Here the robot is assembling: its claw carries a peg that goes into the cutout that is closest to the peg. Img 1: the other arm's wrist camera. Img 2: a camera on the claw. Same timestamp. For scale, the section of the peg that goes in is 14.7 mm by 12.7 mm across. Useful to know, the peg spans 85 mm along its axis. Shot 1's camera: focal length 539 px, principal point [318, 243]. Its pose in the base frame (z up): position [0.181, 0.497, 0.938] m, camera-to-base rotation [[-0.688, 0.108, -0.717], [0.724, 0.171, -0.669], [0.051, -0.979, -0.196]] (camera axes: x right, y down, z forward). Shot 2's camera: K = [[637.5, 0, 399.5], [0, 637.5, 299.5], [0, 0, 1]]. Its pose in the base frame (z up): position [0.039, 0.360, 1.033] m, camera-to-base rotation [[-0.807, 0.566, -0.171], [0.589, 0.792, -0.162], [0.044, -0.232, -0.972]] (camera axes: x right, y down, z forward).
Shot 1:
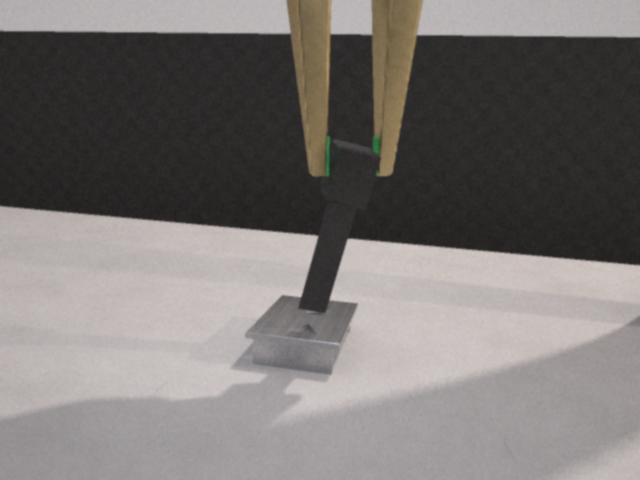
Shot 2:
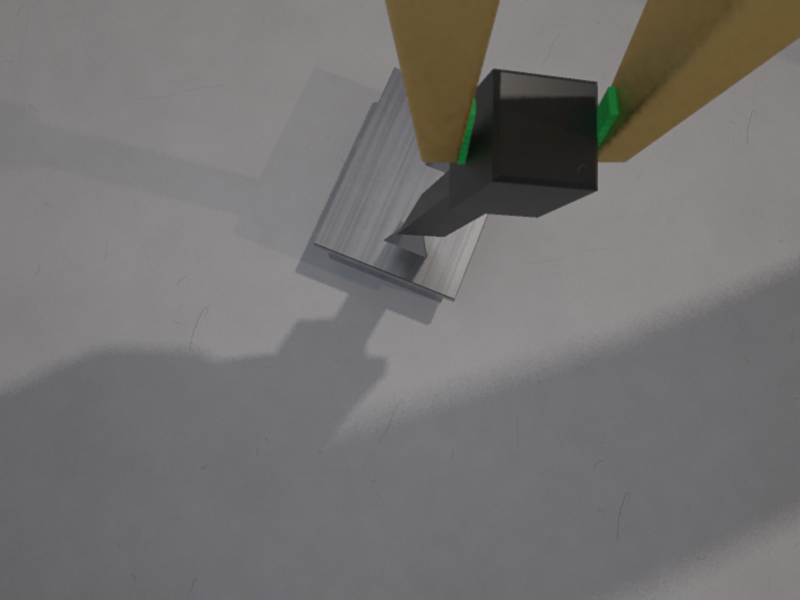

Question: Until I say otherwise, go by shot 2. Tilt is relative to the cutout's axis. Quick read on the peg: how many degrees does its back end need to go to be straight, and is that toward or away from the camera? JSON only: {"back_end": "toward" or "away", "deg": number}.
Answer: {"back_end": "away", "deg": 7}
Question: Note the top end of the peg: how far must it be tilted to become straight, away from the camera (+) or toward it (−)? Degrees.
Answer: 7°
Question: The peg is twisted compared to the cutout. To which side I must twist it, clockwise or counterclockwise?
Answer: Clockwise
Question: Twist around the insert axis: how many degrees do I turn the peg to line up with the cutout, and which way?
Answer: 22°, clockwise
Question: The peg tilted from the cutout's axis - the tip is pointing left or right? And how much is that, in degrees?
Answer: Left, 12 deg
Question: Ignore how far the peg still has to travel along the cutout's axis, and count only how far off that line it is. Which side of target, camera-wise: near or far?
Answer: Far.
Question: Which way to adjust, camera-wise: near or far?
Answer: Near.
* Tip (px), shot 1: [310, 307]
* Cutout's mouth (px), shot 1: [304, 329]
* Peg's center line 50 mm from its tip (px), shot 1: [336, 217]
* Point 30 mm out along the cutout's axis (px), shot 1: [307, 273]
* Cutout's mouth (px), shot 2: [410, 237]
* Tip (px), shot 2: [420, 222]
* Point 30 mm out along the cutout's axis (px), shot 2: [416, 201]
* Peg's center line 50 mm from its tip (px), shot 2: [478, 180]
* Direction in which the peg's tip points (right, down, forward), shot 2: [-0.23, 0.07, 0.97]
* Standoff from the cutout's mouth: 12 mm
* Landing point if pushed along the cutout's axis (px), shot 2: [418, 234]
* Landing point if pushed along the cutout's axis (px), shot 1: [309, 328]
